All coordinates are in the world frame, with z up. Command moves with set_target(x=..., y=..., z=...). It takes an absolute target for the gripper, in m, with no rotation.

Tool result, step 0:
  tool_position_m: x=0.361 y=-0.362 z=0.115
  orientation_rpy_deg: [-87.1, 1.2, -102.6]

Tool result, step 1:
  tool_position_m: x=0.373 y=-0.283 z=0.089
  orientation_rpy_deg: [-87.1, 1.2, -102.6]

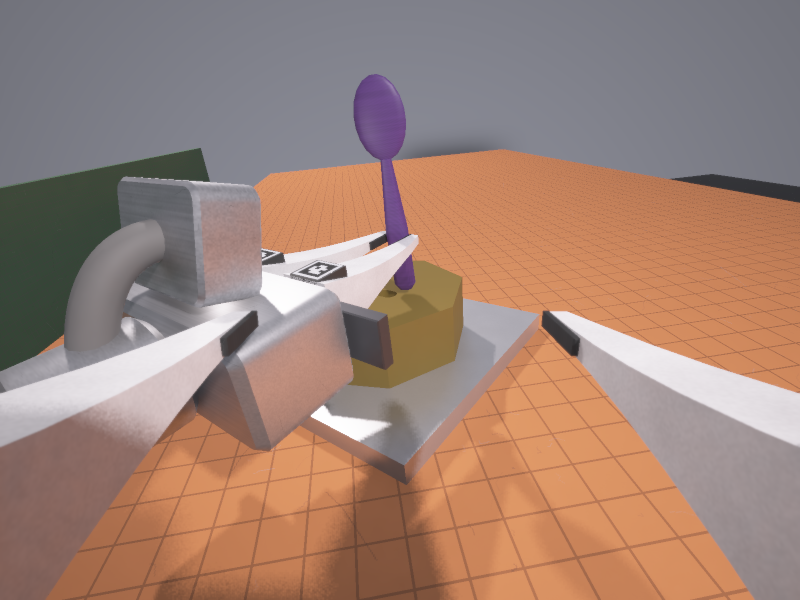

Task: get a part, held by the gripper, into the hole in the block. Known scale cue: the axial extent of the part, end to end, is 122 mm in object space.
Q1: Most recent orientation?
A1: [-87.1, 1.2, -102.6]
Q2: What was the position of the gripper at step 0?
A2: x=0.361 y=-0.362 z=0.115
